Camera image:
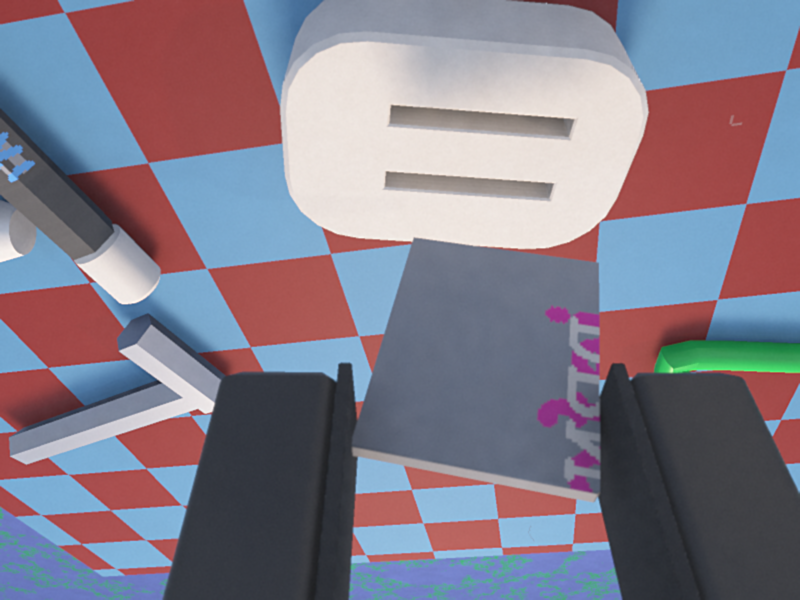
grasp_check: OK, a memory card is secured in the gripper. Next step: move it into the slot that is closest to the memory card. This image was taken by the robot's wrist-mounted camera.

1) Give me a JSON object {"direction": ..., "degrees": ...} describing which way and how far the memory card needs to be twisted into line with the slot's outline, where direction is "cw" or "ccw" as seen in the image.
{"direction": "cw", "degrees": 5}

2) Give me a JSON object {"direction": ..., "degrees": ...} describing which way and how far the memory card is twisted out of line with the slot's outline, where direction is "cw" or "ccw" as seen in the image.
{"direction": "ccw", "degrees": 5}

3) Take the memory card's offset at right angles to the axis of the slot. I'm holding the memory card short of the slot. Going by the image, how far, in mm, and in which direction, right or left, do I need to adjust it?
3 mm, left

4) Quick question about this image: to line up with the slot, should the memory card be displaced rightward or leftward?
It should be displaced leftward.

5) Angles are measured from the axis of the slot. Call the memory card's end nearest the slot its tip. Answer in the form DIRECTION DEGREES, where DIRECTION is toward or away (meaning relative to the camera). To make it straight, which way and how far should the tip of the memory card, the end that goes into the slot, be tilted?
toward 3

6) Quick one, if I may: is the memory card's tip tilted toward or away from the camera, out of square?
Away

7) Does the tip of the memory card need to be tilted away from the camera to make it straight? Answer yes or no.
no

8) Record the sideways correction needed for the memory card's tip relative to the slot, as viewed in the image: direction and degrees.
Left, 11°

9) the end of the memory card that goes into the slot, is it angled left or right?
right

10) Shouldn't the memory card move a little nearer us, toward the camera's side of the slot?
Yes
